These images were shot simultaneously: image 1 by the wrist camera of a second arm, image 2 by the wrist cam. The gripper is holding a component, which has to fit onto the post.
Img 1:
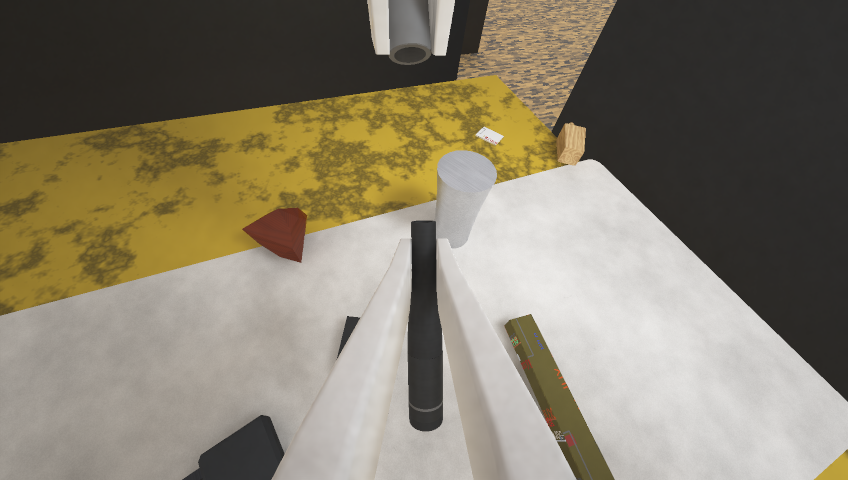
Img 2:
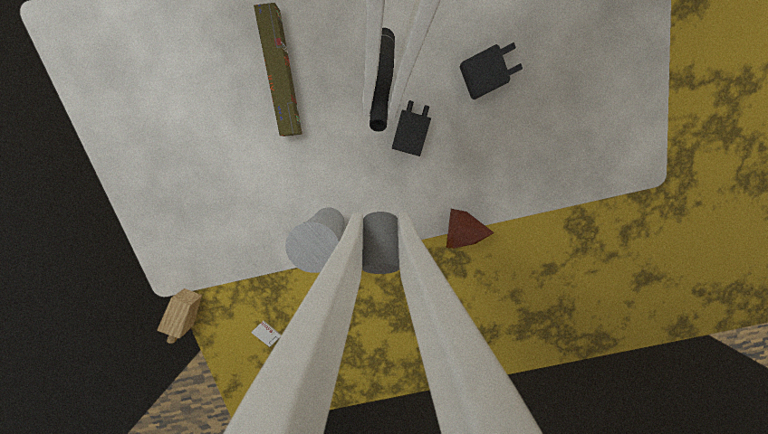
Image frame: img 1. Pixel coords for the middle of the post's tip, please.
(423, 221)
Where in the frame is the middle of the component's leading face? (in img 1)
(410, 55)
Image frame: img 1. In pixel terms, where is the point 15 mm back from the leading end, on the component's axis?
(406, 11)
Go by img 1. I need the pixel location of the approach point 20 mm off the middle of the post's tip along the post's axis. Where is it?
(422, 171)
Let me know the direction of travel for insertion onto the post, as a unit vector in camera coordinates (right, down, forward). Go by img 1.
[0.01, 0.99, 0.14]
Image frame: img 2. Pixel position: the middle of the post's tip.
(378, 125)
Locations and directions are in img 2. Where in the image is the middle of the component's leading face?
(380, 219)
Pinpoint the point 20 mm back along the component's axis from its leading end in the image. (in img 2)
(380, 260)
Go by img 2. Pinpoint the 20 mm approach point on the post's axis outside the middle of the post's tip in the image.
(376, 151)
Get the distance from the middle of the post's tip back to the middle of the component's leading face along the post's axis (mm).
62.0 mm
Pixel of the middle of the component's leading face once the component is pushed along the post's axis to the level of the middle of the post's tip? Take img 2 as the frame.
(385, 124)
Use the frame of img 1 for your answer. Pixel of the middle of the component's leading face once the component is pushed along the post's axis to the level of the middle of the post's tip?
(413, 221)
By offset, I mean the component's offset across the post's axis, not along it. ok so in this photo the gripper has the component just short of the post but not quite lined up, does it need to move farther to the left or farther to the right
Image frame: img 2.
farther to the left
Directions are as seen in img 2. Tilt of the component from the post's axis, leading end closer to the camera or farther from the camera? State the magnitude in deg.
Closer, 1.6°
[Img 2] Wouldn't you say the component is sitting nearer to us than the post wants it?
Yes
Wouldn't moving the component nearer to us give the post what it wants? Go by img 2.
No
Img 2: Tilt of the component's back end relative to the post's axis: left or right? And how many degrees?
Right, 3.4°
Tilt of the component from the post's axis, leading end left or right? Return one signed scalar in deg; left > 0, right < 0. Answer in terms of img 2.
3.4
